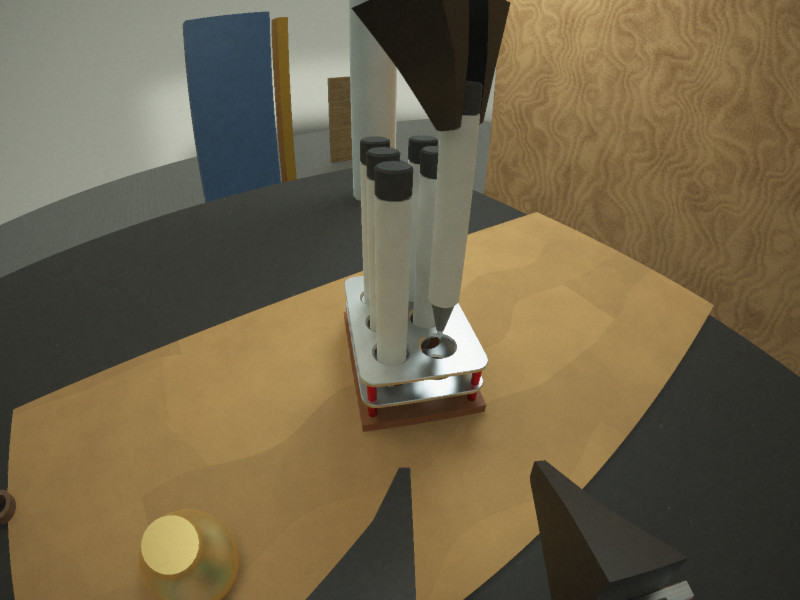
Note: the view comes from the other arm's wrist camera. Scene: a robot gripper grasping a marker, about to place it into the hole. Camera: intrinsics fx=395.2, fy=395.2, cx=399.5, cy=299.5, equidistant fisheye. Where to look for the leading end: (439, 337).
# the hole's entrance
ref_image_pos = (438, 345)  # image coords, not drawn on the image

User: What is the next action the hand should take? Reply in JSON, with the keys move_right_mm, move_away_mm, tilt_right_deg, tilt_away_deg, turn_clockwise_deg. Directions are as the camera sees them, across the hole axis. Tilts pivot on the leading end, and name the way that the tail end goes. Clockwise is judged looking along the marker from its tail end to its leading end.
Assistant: {"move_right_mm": -0.2, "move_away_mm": -1.0, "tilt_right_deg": 0, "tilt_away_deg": 0, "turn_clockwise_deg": 0}

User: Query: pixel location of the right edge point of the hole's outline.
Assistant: (455, 347)

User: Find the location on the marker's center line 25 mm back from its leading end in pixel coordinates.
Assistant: (443, 299)

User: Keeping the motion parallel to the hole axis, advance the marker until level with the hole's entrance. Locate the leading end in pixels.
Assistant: (438, 344)
